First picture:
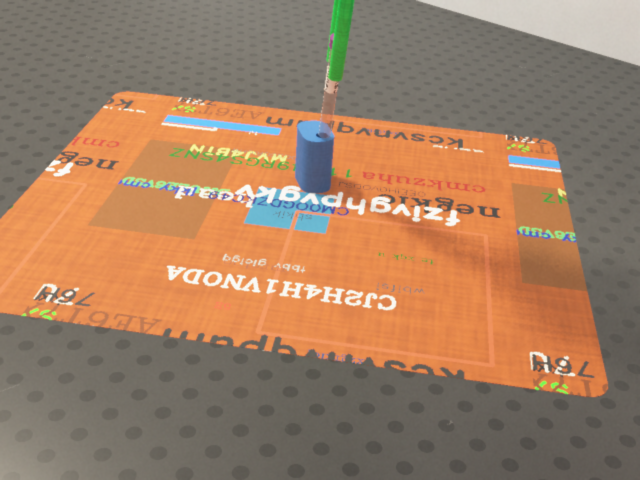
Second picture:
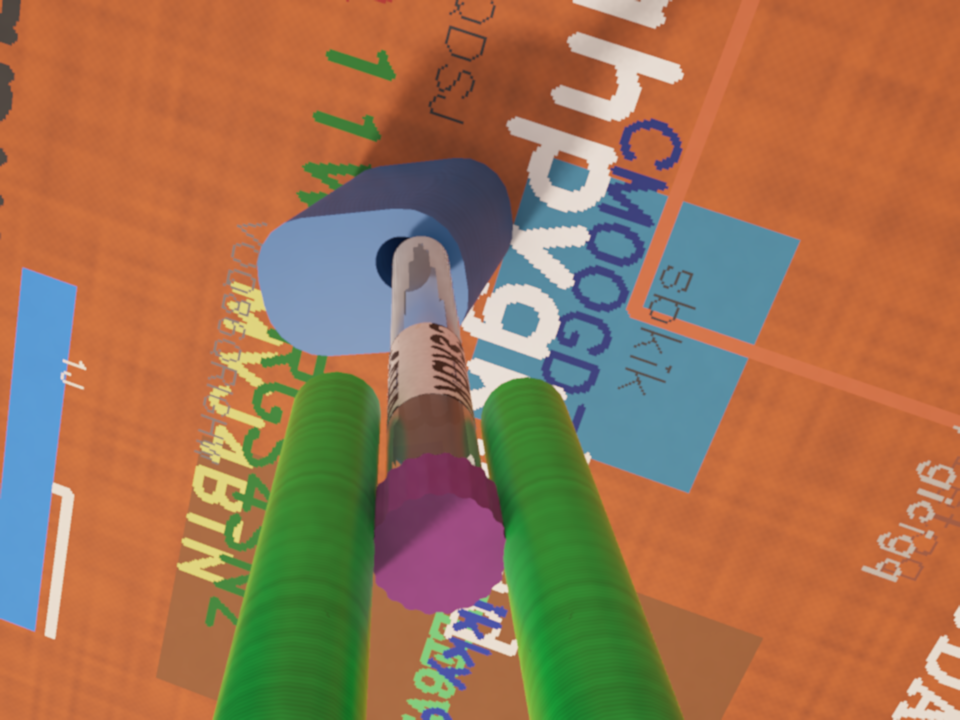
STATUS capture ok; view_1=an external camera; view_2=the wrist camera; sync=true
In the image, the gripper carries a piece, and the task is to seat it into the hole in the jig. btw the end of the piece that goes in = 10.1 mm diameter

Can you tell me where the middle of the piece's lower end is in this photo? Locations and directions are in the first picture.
(324, 134)

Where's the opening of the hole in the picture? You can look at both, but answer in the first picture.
(322, 135)

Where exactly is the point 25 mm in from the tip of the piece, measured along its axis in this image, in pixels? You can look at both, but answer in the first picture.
(327, 112)

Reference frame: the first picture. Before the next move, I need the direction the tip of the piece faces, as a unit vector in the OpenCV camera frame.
[-0.10, 0.65, 0.75]

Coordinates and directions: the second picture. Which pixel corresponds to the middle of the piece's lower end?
(420, 262)

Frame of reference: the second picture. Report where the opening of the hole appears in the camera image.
(403, 264)

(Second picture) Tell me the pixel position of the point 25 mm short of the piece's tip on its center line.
(423, 305)

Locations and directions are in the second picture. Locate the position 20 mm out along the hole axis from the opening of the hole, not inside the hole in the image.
(371, 298)

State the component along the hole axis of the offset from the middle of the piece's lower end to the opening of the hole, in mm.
2.4

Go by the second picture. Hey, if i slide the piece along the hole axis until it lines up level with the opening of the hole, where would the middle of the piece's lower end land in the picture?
(424, 258)

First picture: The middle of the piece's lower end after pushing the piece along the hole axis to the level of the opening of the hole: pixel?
(324, 137)

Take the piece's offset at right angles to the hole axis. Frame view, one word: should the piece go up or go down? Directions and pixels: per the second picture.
down

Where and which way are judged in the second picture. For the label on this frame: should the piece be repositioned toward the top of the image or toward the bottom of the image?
Bottom

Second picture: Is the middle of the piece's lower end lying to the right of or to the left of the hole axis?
Right

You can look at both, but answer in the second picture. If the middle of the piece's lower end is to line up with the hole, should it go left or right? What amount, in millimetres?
4.0 mm left

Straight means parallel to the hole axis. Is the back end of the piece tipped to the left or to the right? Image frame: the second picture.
right

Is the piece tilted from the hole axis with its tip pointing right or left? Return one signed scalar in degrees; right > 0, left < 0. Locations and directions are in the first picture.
-3

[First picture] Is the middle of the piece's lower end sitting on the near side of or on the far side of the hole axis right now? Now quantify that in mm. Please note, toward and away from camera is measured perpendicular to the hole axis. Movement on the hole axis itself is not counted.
3.7 mm to the near side

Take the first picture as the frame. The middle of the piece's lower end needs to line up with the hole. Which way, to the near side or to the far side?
Far side
